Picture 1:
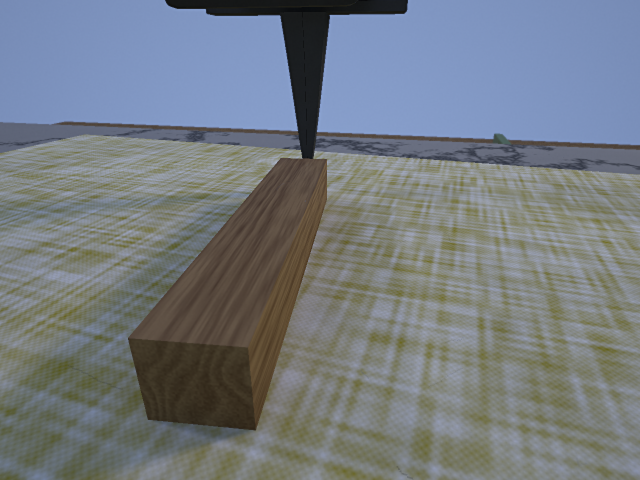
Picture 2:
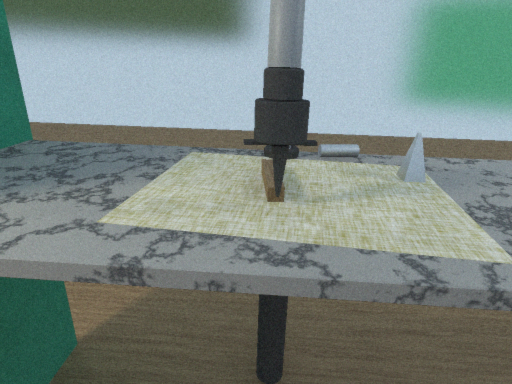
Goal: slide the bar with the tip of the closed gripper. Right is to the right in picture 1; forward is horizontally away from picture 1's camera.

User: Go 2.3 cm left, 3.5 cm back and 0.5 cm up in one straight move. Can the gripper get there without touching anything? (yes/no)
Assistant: no
